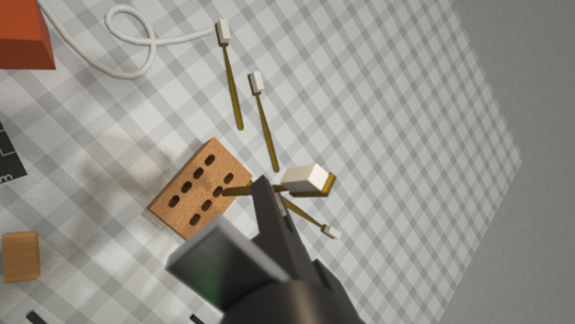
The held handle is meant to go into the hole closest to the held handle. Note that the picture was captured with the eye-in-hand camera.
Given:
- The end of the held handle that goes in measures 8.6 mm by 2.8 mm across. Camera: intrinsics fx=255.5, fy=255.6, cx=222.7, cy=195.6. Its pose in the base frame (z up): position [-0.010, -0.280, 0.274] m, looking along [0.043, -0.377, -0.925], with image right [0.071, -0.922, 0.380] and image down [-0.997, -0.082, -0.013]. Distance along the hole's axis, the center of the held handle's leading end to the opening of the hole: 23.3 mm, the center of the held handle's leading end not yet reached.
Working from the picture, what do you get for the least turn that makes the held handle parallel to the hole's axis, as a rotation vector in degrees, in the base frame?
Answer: [-1, 0, 0]
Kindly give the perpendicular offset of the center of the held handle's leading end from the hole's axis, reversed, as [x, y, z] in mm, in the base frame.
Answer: [1.6, -3.9, 0.0]
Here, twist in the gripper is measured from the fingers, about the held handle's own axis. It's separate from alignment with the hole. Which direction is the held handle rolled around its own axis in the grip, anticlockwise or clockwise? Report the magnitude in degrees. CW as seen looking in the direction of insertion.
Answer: Can't tell exactly from this view: somewhere between 11° clockwise and 18° anticlockwise. A closer look or another angle would help.
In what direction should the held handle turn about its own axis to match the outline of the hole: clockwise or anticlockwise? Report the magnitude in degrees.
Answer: Unclear from this view: somewhere between 29° clockwise and 0°. I'd look again from closer, or from another side.
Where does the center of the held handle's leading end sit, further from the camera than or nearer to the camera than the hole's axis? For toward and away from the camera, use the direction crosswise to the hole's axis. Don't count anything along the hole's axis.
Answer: nearer
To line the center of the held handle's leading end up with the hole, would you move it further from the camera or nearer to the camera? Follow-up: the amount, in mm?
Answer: further, 4.1 mm
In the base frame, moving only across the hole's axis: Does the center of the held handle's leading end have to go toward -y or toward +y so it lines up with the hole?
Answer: -y
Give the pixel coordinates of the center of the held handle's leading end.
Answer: (223, 192)
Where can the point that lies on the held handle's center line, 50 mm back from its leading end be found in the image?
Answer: (250, 190)
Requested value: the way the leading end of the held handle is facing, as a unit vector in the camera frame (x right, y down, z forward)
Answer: [-0.40, 0.02, 0.92]
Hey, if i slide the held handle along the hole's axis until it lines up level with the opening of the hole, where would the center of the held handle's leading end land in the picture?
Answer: (214, 192)
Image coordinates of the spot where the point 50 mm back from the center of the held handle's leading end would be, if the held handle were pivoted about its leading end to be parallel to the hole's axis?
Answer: (249, 190)
